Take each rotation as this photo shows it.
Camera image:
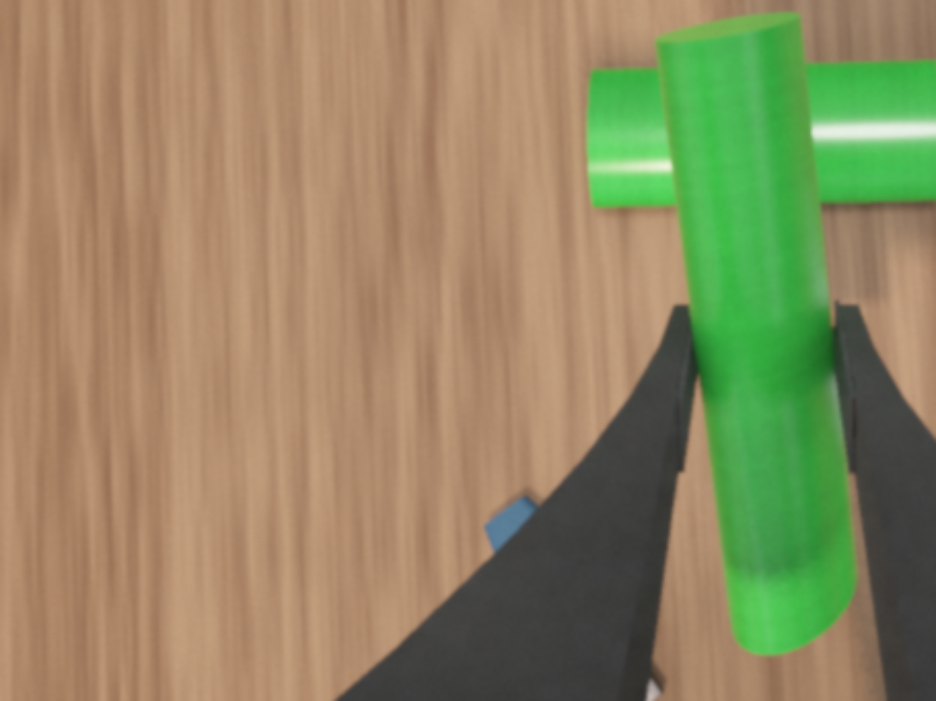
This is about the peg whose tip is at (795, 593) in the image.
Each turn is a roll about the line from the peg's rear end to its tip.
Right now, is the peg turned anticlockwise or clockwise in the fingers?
clockwise
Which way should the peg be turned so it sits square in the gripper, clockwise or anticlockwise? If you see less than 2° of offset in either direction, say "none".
anticlockwise
